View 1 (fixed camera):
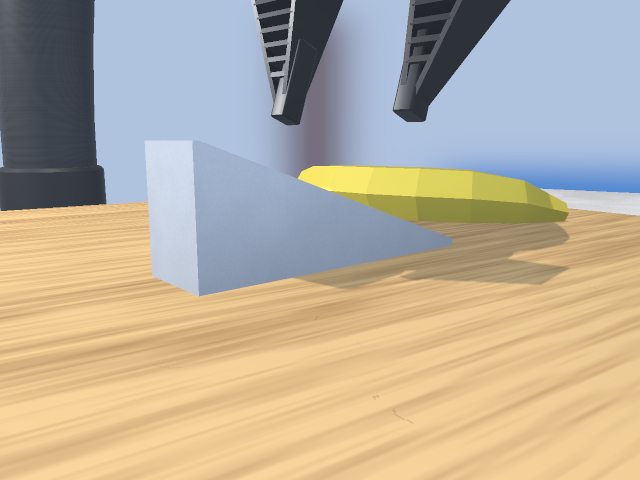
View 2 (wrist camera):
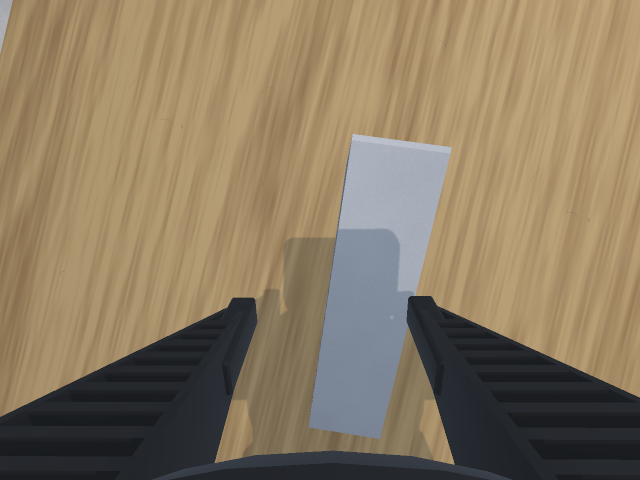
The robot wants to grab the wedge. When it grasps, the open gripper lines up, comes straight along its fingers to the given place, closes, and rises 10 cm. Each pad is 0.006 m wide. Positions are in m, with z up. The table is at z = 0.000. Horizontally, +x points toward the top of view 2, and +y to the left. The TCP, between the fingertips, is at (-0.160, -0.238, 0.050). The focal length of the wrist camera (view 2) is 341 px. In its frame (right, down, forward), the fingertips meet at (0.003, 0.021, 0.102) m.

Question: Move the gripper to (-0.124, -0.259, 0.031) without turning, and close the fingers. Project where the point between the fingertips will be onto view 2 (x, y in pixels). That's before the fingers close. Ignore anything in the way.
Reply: (392, 197)

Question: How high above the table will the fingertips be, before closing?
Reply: 0.031 m

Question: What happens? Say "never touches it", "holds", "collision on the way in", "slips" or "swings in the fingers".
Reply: holds

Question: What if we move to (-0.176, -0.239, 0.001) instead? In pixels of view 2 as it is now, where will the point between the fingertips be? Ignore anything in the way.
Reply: (334, 324)

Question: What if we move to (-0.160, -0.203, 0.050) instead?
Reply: (218, 309)
